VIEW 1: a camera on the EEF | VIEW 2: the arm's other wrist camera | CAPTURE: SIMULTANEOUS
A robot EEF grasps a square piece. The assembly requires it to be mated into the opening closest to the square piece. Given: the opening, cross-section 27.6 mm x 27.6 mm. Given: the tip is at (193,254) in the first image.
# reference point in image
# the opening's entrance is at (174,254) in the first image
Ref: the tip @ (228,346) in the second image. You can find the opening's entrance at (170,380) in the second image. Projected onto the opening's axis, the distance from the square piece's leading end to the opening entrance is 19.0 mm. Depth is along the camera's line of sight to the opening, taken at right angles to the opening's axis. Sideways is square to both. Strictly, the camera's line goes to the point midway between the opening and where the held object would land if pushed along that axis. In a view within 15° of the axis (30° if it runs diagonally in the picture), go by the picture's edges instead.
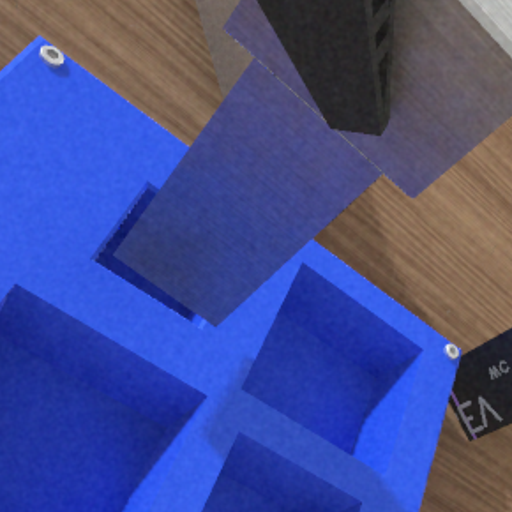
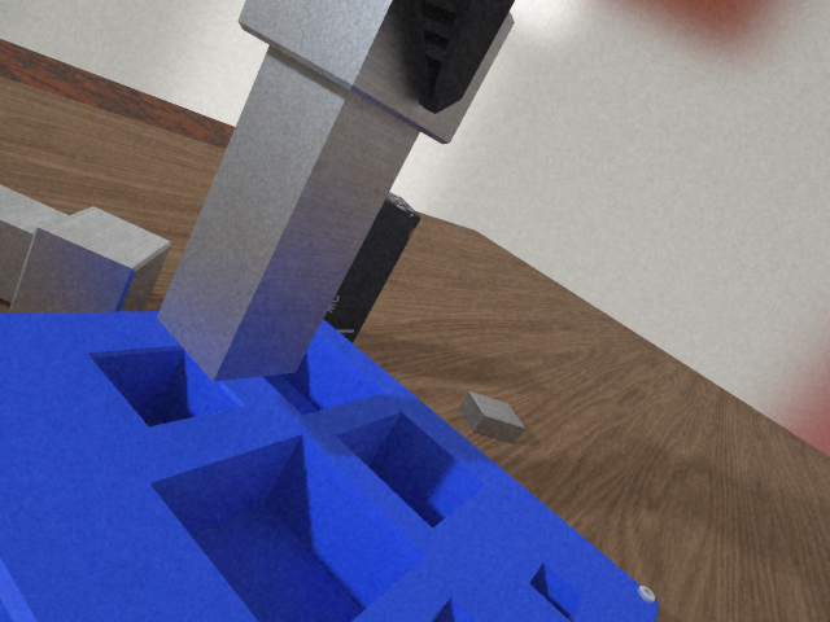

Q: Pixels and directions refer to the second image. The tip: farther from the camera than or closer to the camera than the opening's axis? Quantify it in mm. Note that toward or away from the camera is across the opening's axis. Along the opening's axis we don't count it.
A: closer, 6 mm
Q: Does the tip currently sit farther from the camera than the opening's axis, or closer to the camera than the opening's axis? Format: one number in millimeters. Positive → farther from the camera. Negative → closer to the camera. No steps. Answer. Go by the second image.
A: -6
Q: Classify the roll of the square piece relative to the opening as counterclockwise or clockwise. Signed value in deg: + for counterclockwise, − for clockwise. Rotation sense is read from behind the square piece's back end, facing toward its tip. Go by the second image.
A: -3
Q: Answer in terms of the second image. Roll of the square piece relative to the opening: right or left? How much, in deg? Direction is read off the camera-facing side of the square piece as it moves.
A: left, 3 degrees
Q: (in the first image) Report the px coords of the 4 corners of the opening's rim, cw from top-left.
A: (148,185), (241,250), (200,325), (95,259)
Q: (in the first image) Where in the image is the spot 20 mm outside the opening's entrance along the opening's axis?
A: (207,215)
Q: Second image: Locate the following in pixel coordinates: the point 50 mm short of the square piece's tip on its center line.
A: (313,165)
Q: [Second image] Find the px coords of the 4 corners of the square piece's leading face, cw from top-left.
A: (156,317), (240,318), (295,372), (212,382)
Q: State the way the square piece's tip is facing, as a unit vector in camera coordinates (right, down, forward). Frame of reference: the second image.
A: [-0.48, 0.83, 0.28]
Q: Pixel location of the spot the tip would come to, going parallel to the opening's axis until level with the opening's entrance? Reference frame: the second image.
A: (200,405)
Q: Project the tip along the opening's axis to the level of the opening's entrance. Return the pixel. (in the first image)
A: (162,290)
